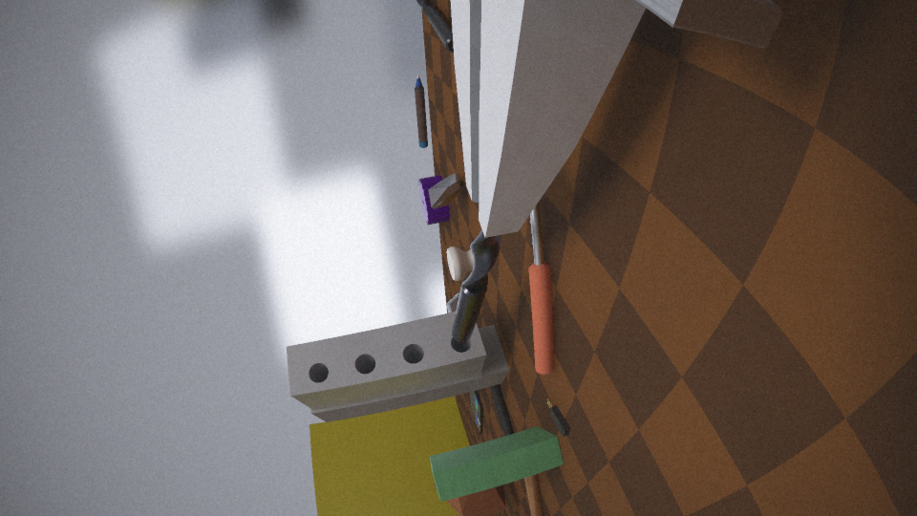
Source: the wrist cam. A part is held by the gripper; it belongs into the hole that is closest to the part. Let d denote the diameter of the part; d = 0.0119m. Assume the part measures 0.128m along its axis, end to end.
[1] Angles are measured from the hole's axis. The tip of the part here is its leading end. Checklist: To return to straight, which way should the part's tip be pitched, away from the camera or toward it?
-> The tip should be pitched 2° away from the camera.
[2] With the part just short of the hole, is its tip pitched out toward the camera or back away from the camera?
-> Out toward the camera
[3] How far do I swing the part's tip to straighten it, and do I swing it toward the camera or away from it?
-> 2°, away from the camera
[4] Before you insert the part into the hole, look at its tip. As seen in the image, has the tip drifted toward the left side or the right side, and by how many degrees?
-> The left side, 4 degrees
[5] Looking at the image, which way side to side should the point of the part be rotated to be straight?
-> Right
